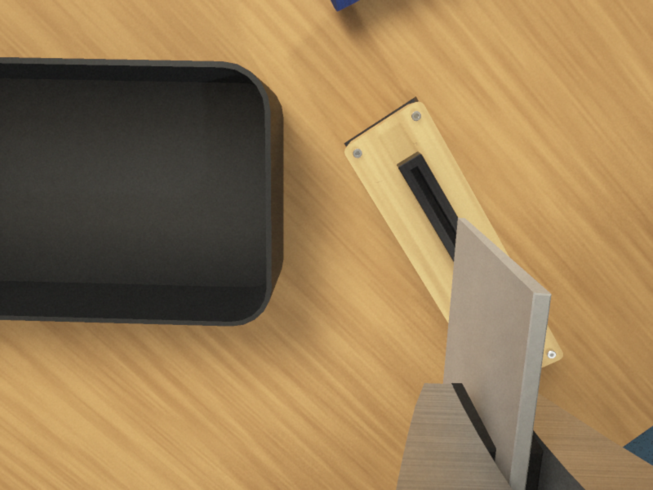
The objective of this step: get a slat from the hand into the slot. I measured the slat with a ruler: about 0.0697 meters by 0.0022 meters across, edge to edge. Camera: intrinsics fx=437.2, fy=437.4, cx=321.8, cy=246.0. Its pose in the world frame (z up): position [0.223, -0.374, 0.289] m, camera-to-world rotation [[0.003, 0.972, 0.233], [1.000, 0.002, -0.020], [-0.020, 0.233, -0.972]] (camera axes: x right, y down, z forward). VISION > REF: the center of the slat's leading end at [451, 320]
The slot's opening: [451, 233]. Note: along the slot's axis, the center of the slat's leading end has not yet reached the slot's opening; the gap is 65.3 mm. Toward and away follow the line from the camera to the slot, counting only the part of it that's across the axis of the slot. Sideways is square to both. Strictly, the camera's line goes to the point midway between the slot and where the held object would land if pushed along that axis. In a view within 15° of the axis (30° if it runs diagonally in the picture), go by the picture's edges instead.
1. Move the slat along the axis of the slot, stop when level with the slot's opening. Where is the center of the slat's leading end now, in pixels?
[428, 259]
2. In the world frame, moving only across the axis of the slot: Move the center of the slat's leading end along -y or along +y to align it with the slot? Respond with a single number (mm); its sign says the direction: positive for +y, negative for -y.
10.0
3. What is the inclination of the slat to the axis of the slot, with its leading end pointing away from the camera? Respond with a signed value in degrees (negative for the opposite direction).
7.7
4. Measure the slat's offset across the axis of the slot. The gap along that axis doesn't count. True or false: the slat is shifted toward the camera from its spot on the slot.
False
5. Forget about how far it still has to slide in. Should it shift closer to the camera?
Yes
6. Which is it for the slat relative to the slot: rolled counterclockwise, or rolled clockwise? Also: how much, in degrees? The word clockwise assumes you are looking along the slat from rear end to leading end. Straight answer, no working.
clockwise, 33.7°
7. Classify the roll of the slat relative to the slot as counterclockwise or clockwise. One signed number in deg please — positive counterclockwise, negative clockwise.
-33.7
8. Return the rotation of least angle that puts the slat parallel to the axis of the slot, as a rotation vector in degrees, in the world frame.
[-5, 6, 1]
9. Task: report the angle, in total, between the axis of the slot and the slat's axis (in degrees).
7.8°
